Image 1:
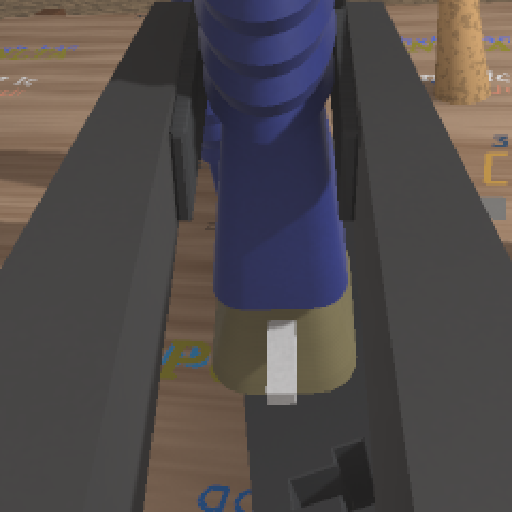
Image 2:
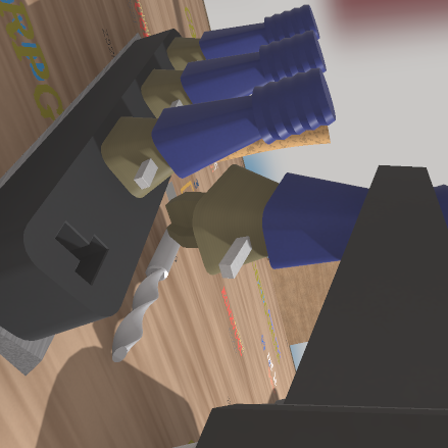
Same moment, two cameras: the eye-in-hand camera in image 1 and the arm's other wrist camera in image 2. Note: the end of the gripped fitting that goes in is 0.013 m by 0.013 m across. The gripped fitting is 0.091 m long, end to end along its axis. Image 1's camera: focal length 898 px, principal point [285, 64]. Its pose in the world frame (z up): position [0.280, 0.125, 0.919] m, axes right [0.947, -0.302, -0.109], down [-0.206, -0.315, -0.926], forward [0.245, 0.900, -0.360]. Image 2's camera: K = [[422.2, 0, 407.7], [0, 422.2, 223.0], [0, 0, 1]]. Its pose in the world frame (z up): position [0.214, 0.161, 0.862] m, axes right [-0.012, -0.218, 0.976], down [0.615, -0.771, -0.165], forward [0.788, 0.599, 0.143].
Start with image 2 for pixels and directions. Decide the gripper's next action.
Swing the gripped fitting's rear end 19° toward the top of the picture and 6° away from the viewer, pivoting on its tip. Turn it 8° anticlockwise, as seen from its rear end. Shift the gripped fitting 1.0 mm toward the bottom of the picture and 2.2 mm toward the viewer. Then guide it straight in.
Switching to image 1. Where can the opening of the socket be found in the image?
[330, 481]
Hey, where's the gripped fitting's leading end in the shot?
[287, 364]
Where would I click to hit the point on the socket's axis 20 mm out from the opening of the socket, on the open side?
[297, 399]
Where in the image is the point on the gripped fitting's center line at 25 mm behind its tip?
[282, 267]
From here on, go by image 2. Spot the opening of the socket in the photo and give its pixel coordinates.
[81, 248]
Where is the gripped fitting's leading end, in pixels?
[172, 215]
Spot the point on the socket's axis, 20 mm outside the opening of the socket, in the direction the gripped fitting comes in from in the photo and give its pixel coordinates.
[150, 226]
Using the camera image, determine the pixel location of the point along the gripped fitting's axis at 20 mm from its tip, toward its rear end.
[241, 217]
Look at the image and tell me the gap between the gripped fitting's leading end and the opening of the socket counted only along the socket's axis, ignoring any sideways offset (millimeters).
25.9
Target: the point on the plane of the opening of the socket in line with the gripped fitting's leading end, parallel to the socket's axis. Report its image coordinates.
[85, 243]
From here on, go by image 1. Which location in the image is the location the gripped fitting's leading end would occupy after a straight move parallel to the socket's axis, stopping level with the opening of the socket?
[329, 470]
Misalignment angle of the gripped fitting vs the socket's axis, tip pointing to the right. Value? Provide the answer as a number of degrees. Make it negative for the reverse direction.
-11
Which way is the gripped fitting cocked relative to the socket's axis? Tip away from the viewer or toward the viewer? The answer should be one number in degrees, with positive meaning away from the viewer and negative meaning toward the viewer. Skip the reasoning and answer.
+17
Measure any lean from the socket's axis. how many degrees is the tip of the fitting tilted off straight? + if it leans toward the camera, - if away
-17°
